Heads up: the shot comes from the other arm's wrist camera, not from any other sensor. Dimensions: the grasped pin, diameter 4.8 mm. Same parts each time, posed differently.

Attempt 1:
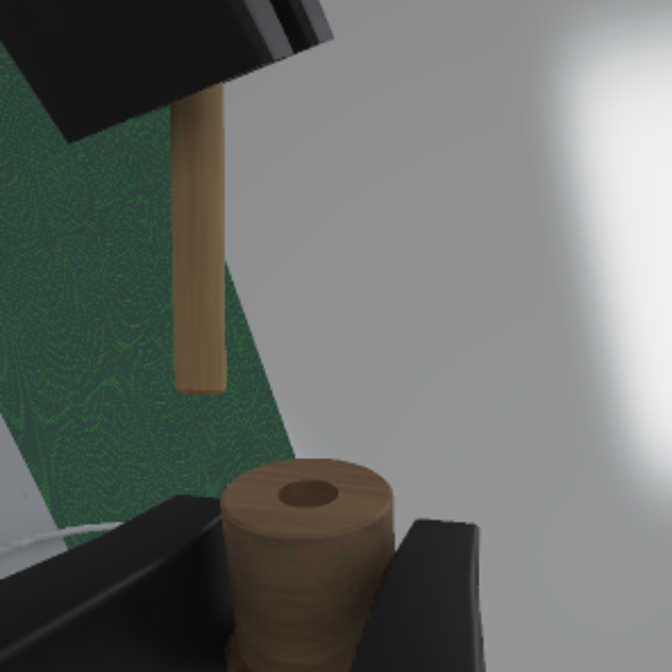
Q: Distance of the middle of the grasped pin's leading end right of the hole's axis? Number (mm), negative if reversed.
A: -9.8

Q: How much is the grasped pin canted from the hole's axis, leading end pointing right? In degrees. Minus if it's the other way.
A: -6

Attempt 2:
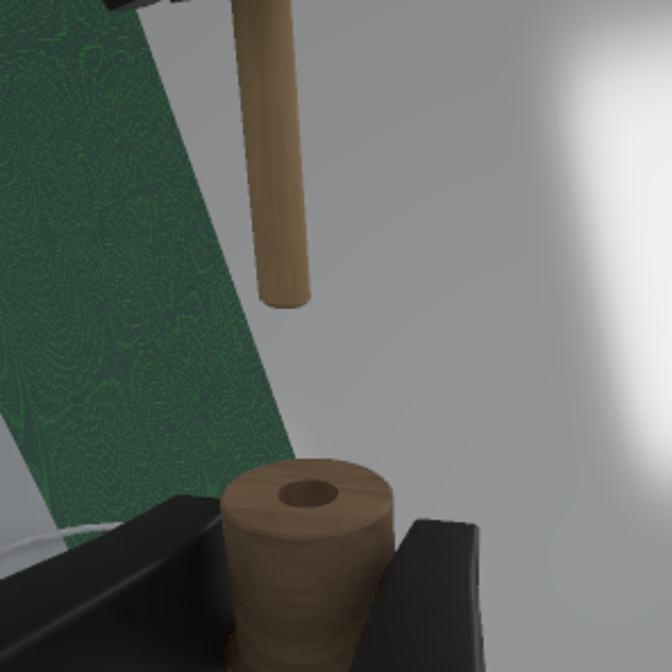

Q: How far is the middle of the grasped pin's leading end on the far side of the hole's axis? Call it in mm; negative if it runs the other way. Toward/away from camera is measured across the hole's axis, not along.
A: -1.3

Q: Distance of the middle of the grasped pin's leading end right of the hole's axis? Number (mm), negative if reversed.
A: -0.8

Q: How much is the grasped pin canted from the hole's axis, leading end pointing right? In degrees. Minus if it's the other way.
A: 0

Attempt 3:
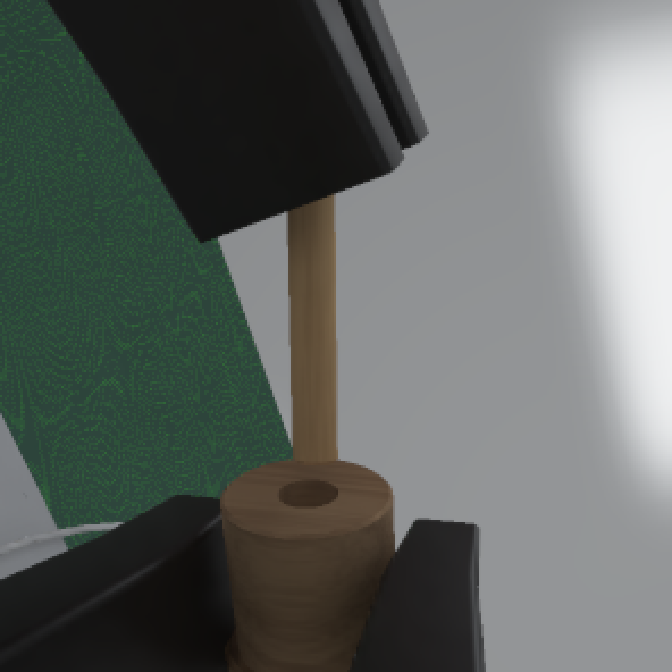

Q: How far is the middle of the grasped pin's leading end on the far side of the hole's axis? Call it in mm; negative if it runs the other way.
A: 2.9

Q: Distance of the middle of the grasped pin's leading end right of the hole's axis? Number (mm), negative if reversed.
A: 1.0

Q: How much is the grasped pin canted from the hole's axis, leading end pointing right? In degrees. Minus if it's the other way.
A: -3

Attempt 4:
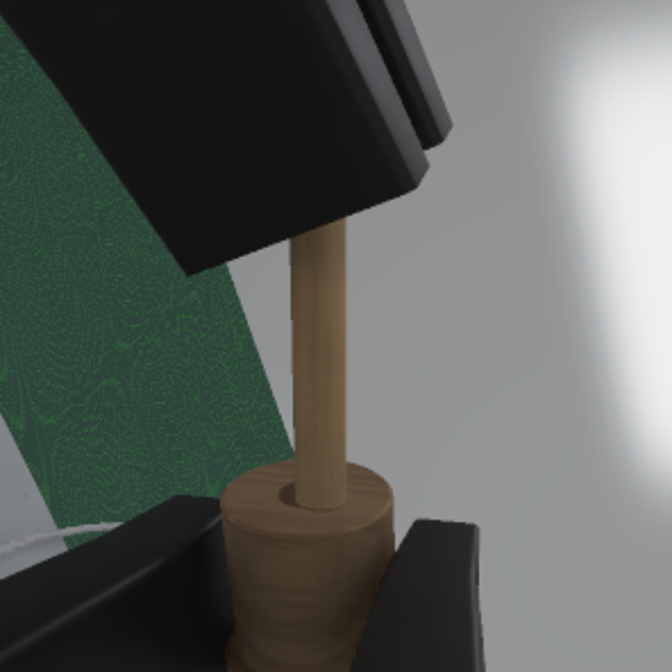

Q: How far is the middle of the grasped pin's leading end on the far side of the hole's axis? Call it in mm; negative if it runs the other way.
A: -11.1

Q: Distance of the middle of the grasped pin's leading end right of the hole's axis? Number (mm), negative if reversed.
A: 1.2

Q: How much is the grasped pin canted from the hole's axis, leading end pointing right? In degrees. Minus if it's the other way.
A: -3

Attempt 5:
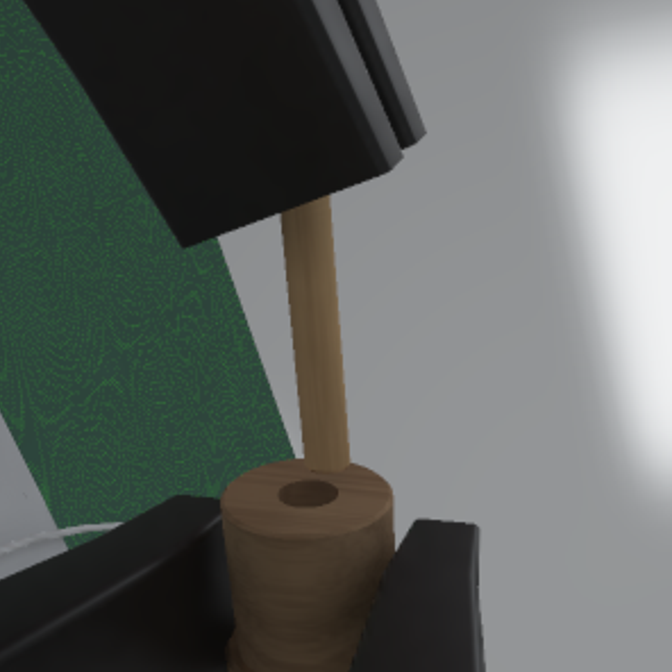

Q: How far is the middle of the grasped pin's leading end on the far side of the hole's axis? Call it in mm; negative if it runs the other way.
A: 0.4

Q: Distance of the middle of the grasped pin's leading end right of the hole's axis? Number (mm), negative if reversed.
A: 2.3

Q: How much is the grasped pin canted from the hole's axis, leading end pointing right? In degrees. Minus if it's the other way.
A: 1

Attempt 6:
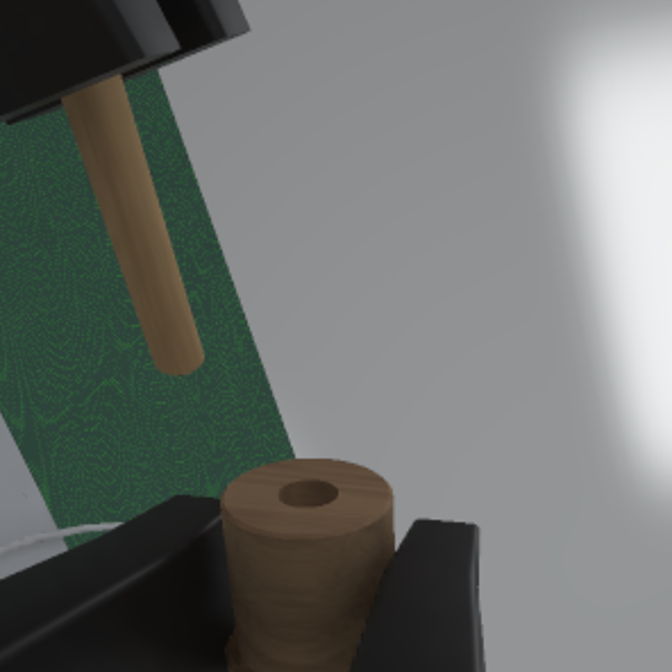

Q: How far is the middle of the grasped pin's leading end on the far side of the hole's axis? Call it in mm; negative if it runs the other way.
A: 4.2

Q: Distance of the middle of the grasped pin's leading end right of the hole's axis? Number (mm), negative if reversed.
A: -11.3

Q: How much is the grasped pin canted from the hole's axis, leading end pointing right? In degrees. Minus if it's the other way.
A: 6

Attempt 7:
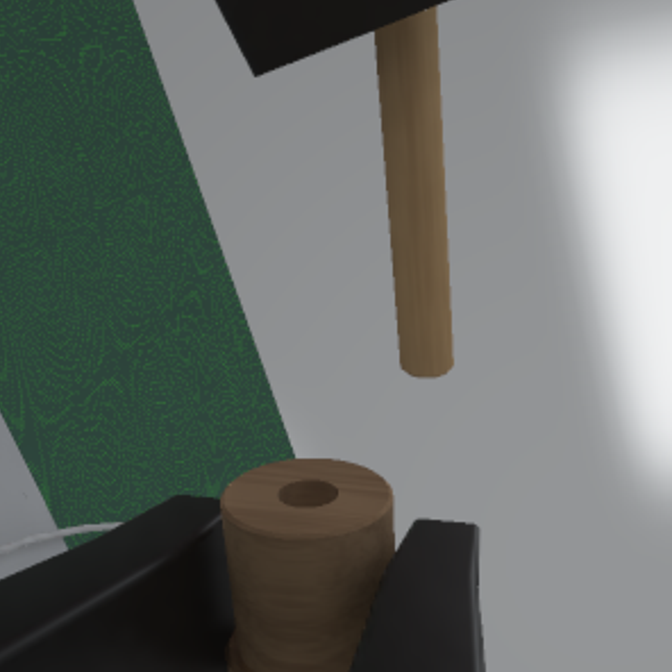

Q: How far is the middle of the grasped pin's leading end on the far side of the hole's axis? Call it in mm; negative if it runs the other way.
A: -13.2

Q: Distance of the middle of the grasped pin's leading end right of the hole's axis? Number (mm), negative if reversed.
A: 12.1

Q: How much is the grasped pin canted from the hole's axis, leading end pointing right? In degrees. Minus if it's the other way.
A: 3

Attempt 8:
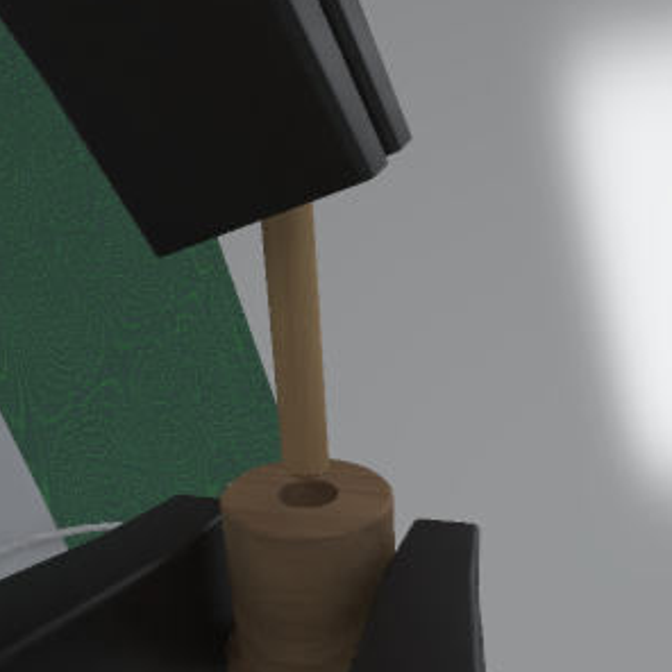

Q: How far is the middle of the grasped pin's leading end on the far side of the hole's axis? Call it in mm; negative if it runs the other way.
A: 0.0

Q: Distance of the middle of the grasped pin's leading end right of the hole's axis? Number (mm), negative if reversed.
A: 0.0

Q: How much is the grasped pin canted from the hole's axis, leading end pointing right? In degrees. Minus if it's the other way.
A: 0
